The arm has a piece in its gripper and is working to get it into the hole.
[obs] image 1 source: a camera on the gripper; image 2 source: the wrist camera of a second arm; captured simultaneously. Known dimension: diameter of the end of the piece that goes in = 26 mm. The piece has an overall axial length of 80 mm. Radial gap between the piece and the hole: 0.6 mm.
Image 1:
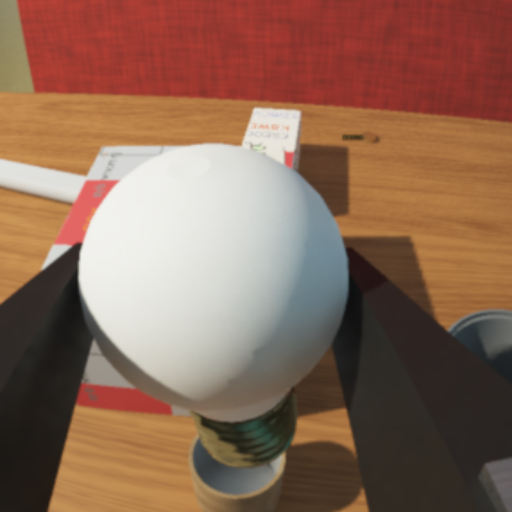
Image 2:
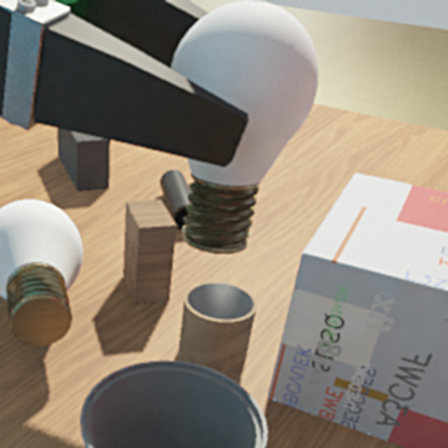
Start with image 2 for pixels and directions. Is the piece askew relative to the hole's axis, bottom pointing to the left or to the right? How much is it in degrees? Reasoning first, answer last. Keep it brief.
Bottom at (214, 242)
50 mm back along its center line: (238, 103)
If it were straight, that would be at (233, 107)
The difference has a component of 4.2 px to the right
At about 3.02 px/mm, that's 4.2 / 3.02 = 1.4 mm
Its top leans asin(1.4 / 50) = 2° that way, so its bottom points to the left
=> 2° left
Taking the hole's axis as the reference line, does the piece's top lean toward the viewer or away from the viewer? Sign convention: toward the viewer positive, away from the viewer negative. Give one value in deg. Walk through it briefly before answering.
Bottom at (214, 242)
50 mm back along its center line: (238, 103)
If it were straight, that would be at (233, 107)
The difference has a component of 5.2 px away from the viewer
At about 0.91 px/mm, that's 5.2 / 0.91 = 5.7 mm
Its top leans asin(5.7 / 50) = 7° that way, so its bottom points toward the viewer
=> -7
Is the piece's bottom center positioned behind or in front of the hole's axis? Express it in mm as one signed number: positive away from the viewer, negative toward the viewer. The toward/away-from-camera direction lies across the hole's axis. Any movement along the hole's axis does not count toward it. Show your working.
Image 2: bottom at (214, 242), hole at (220, 300)
Image 1: bottom at (248, 427), hole at (236, 455)
Let g be the gap along the axis, d the offset away from image 2's camera, and s the offset to the right in image 2
s ≈ -5.6 mm
In image 2 it looks 21.8 mm out along the axis: 0.84 g + 0.54 d + 0.01 s = 21.8
In image 1 it looks 3.2 mm across the axis (right is positive): -0.97 d - 0.22 s = 3.2
Solving: g = 27.3 mm, d = -2.0 mm
=> -2.0
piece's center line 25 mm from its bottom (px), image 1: (236, 374)
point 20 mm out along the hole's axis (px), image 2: (227, 257)
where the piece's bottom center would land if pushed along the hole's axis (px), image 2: (206, 301)
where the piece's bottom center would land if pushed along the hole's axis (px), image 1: (248, 469)
